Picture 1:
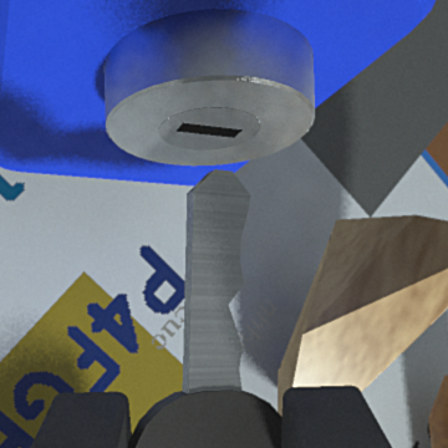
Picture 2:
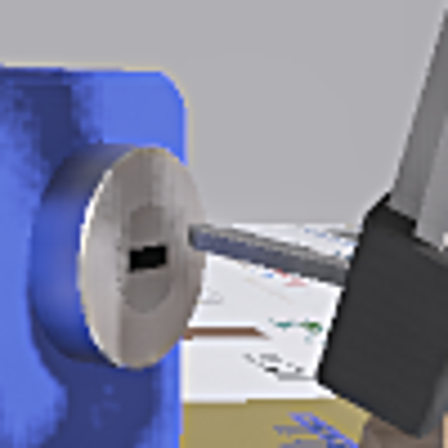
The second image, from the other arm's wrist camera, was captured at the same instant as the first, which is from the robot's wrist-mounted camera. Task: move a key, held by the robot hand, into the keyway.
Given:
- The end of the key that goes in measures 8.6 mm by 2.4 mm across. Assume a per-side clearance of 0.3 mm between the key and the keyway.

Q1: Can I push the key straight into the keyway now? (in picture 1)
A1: No. Tilt the key's tail end 3° right and 7° closer to the camera, pivoting on its leading end. Move the key 1 mm left and 4 mm farther from the camera. Then guide it straight in.
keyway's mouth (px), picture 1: [209, 130]
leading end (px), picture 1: [219, 171]
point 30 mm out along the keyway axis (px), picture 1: [215, 338]
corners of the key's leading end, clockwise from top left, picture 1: [207, 172], [215, 169], [232, 171], [224, 174]
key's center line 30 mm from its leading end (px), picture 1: [213, 387]
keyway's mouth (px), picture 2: [147, 258]
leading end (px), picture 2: [194, 233]
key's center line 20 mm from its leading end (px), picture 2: [327, 266]
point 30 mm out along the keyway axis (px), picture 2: [348, 278]
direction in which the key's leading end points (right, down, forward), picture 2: [-0.84, -0.23, 0.49]
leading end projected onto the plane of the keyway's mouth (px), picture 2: [147, 229]
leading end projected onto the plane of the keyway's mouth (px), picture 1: [218, 118]

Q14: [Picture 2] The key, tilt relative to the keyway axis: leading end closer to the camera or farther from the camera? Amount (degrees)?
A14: closer, 1°

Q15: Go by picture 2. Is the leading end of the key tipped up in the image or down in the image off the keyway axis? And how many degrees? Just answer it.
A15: up, 8°

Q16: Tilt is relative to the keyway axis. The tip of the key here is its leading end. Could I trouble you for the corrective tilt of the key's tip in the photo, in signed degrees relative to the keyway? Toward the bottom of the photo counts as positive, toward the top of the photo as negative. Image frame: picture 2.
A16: +8°
